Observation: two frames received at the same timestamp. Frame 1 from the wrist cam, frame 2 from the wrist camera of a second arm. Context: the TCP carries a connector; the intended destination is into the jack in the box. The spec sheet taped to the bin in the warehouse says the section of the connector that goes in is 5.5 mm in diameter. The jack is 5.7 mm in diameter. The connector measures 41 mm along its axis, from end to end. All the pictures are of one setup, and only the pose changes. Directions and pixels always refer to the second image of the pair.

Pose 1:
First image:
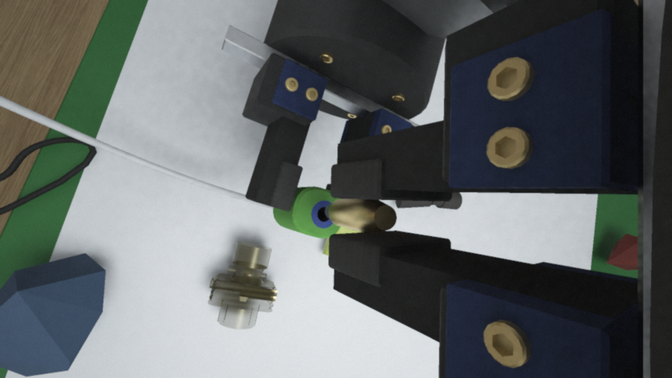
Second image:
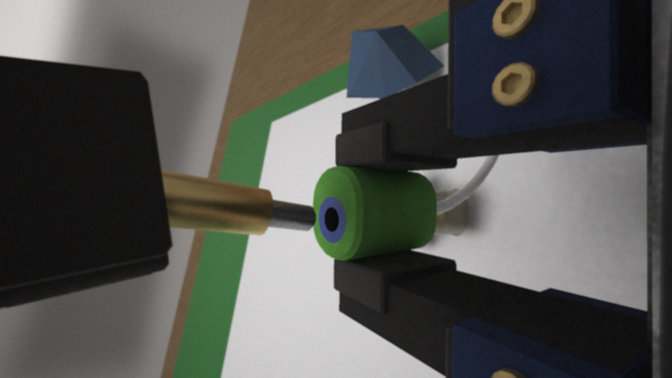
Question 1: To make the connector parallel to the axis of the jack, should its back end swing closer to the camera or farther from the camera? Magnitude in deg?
1° closer
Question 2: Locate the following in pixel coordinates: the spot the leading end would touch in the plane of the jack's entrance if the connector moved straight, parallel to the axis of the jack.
(335, 217)
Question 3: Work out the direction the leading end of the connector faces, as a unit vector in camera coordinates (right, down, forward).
[0.81, 0.18, 0.56]

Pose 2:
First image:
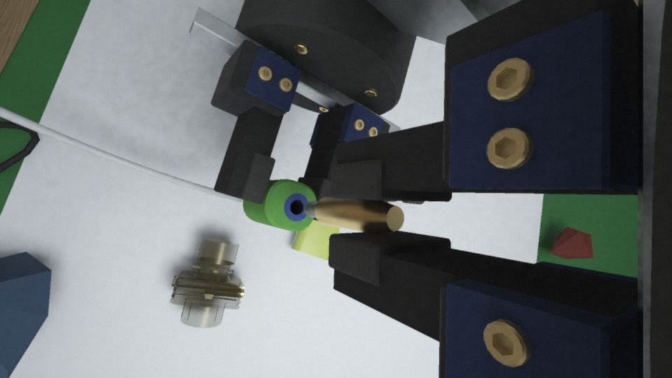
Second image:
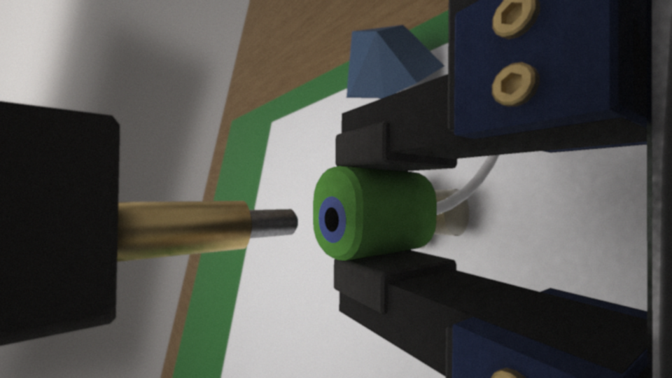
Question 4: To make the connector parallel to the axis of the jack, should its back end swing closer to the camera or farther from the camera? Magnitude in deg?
0°
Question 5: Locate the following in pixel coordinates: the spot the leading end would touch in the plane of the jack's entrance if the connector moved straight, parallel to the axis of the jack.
(331, 219)
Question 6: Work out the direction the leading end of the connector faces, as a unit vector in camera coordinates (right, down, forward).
[0.81, 0.02, 0.59]

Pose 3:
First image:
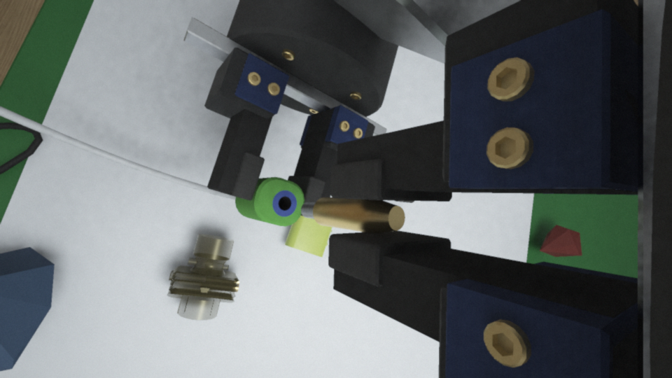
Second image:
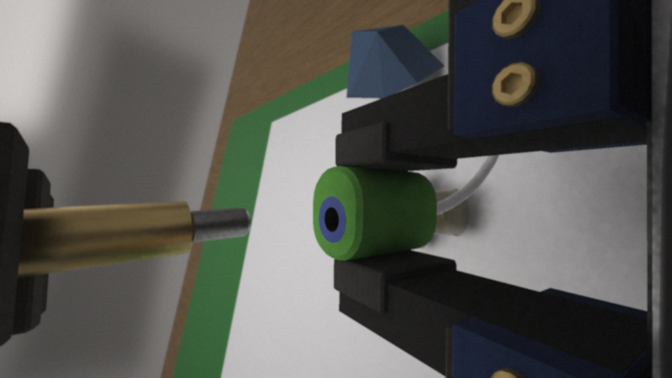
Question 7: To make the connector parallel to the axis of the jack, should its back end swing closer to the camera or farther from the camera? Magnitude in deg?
1° farther
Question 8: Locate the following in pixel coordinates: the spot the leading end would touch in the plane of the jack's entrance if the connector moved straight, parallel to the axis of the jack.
(327, 217)
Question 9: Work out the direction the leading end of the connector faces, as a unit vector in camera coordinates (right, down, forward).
[0.80, -0.02, 0.60]

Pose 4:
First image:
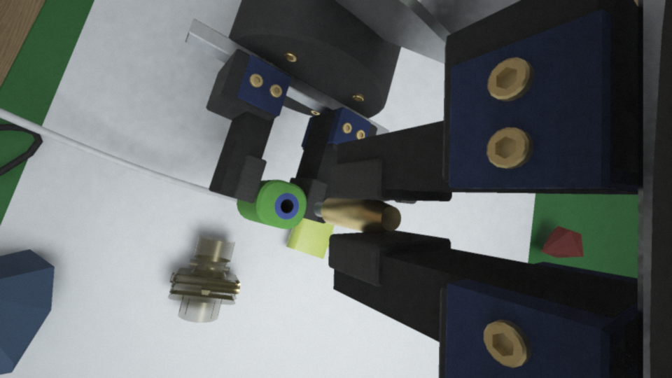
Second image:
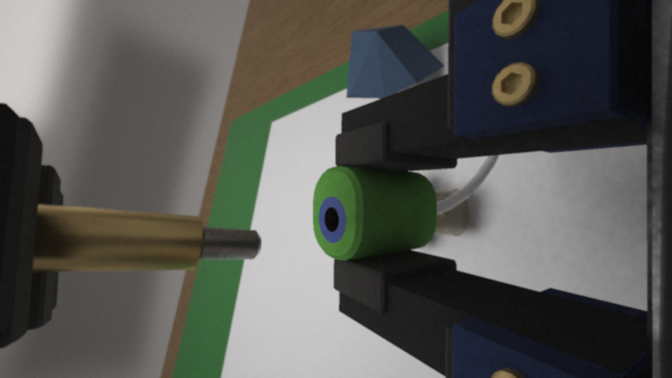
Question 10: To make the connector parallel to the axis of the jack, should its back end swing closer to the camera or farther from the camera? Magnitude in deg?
1° closer
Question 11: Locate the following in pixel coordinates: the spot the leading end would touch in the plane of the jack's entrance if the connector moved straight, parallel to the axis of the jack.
(334, 237)
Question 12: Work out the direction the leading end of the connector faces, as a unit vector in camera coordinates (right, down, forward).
[0.82, 0.14, 0.55]

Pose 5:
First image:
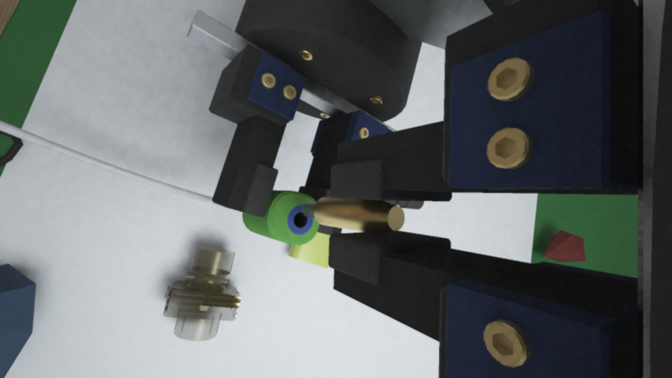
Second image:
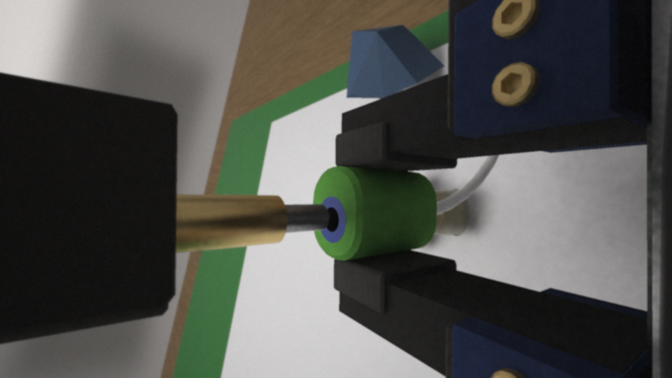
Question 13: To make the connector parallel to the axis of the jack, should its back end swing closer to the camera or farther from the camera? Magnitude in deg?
0°
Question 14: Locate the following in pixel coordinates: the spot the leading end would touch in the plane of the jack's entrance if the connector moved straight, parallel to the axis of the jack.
(342, 216)
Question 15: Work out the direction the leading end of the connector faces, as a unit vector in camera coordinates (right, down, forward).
[0.81, 0.02, 0.59]

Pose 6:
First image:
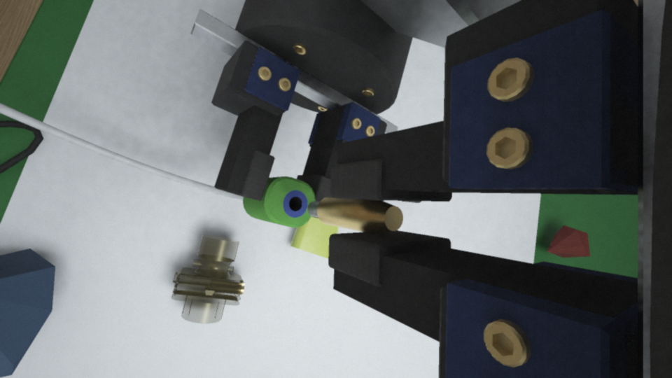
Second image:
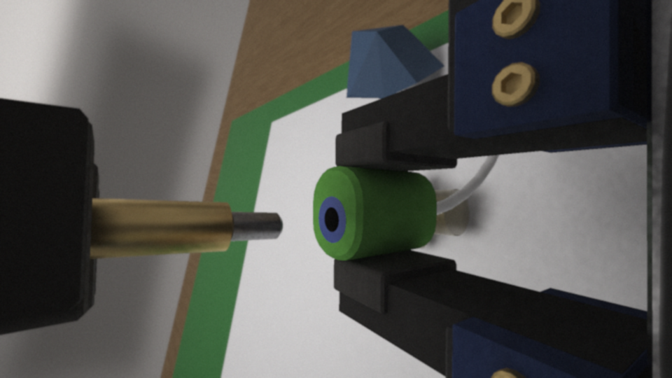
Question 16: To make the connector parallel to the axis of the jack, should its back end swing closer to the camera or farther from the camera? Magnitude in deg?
0°
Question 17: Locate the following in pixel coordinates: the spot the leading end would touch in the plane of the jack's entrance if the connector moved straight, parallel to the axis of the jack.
(329, 222)
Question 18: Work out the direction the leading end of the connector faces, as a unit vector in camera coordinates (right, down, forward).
[0.82, 0.06, 0.58]
